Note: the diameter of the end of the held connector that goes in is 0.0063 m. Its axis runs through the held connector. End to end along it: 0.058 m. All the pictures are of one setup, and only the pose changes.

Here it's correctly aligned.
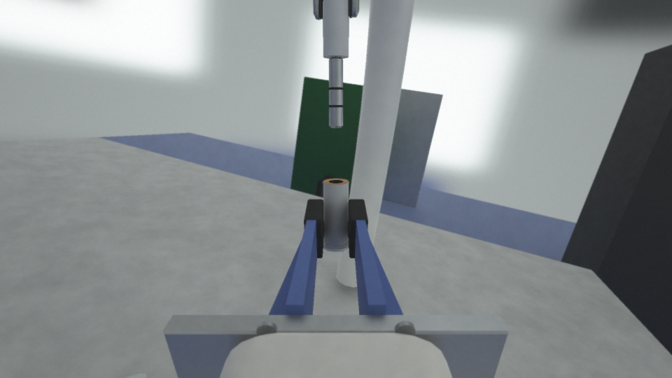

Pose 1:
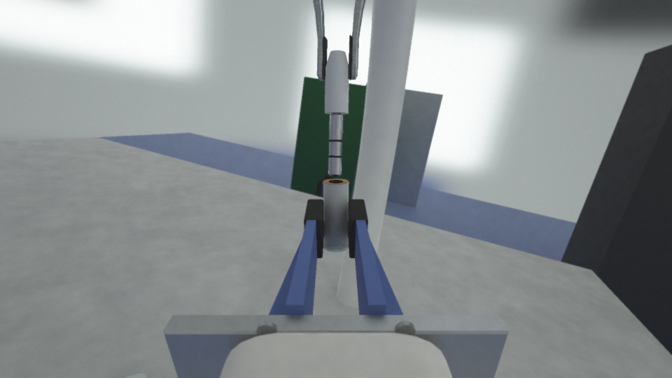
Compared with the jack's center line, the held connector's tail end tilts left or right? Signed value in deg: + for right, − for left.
+1.4
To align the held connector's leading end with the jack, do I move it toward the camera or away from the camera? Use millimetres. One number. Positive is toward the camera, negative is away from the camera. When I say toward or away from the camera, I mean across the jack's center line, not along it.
+3.6
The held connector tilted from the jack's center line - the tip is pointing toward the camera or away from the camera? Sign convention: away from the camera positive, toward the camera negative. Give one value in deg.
-7.2
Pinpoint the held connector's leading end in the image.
(334, 175)

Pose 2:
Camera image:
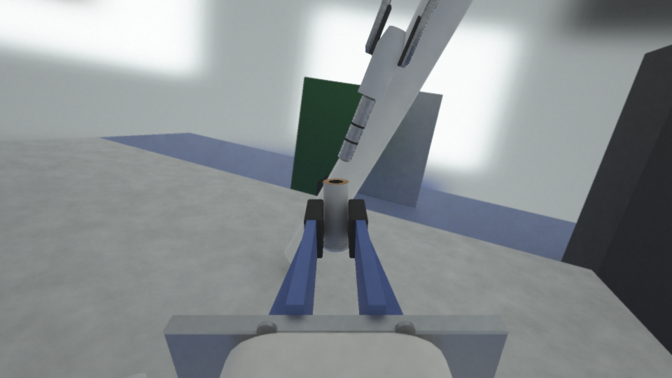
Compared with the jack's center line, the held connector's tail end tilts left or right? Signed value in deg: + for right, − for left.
+21.4
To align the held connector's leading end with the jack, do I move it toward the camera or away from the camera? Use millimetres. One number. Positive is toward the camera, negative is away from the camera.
-3.7
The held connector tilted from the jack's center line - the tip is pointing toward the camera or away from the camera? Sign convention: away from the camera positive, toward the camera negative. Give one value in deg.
+5.3
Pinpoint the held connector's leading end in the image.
(343, 159)

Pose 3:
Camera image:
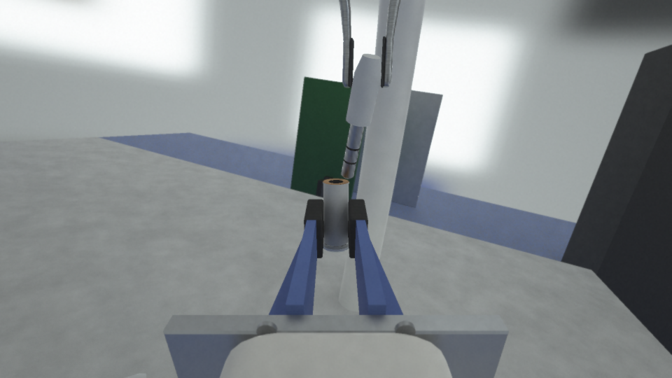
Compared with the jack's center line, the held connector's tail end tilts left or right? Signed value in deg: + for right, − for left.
+8.8
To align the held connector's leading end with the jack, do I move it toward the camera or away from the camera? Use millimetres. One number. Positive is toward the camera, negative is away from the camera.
+7.4
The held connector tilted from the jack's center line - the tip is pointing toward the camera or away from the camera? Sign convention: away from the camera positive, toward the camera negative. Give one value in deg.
+21.3
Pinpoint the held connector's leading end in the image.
(347, 176)

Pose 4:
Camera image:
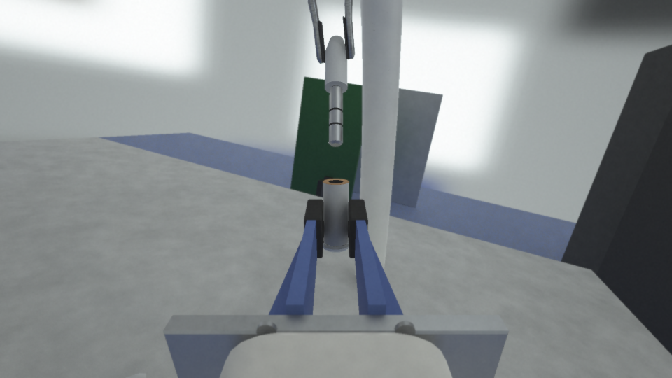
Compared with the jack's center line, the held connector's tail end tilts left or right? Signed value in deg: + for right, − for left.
+0.5
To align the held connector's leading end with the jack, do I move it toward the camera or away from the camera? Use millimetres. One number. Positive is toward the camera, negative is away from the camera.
-1.2
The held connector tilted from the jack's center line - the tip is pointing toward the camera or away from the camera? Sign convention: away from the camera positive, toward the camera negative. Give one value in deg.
-30.6
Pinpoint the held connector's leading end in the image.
(335, 144)

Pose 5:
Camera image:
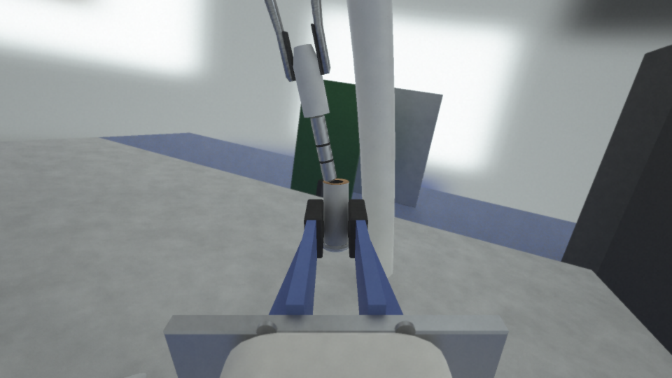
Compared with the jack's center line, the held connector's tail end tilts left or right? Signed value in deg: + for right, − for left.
-10.9
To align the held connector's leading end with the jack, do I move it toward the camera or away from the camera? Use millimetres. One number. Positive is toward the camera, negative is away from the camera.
-5.3
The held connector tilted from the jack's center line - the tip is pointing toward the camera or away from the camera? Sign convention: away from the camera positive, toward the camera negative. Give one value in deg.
+3.3
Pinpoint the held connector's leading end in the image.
(330, 180)

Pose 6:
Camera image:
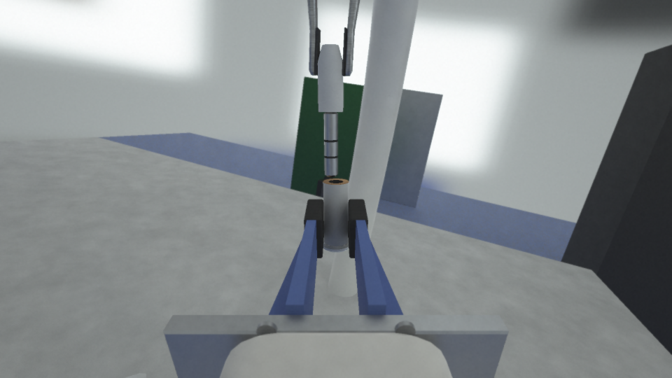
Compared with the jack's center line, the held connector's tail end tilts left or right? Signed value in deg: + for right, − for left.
-0.2
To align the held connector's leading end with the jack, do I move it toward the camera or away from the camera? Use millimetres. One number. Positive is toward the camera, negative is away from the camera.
+0.7
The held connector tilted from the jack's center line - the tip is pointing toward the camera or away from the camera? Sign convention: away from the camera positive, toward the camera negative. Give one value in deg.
+0.9
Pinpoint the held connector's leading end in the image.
(331, 175)

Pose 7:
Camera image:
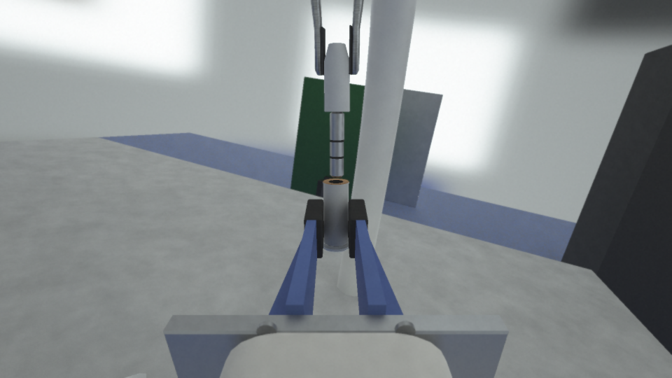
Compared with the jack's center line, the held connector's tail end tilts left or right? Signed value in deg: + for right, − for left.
0.0
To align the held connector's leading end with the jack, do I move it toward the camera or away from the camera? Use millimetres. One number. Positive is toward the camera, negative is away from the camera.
-1.8
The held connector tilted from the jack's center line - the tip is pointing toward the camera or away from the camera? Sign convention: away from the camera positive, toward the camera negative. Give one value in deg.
0.0
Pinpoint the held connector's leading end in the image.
(336, 176)
